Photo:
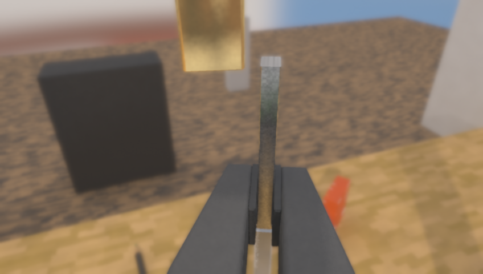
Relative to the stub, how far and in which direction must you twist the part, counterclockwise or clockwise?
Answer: Twist it 9° clockwise.

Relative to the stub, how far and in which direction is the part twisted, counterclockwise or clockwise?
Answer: It's twisted 9° counterclockwise.

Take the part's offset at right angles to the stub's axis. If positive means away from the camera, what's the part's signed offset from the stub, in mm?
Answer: +1 mm

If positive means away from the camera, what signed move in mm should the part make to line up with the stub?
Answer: -1 mm

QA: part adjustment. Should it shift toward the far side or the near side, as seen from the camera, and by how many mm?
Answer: Near side, 1 mm

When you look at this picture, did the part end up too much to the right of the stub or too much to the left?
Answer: left

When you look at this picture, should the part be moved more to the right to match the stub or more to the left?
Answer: right
